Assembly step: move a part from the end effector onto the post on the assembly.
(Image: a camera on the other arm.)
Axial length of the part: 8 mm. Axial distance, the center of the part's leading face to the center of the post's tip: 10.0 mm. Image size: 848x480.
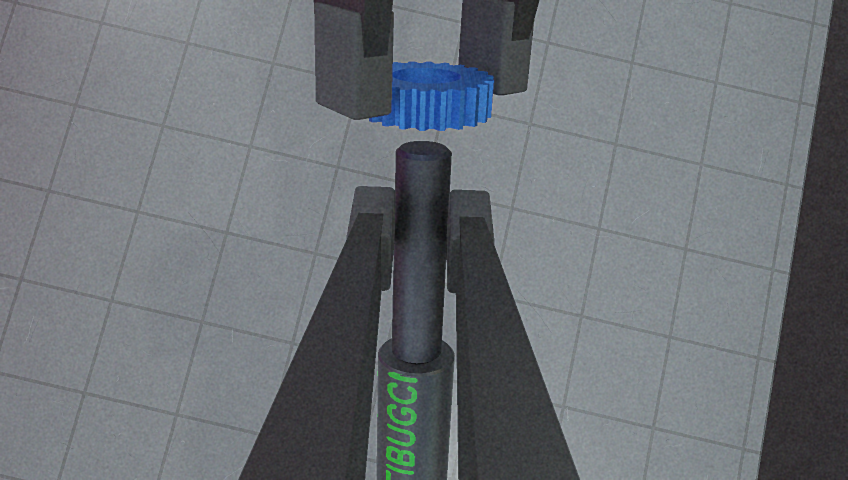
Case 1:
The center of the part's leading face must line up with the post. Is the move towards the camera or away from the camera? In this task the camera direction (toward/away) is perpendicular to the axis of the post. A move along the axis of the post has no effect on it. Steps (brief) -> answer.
Leading end at (425, 112), post at (423, 147)
Gap along the axis ≈ 10.0 mm
Pushed straight on, it lands at (423, 154)
Its miss has a component of 6.4 px towards the camera
Scale that way ≈ 1.31 px/mm
Offset = 6.4 / 1.31 = 4.9 mm
So: away
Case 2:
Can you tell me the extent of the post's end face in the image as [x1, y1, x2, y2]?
[400, 140, 447, 155]
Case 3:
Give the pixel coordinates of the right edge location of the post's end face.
(447, 148)
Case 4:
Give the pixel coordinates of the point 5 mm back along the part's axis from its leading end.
(425, 90)
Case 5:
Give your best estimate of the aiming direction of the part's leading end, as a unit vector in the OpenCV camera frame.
[-0.03, 0.91, 0.42]
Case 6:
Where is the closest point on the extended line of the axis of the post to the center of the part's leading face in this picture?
(425, 106)
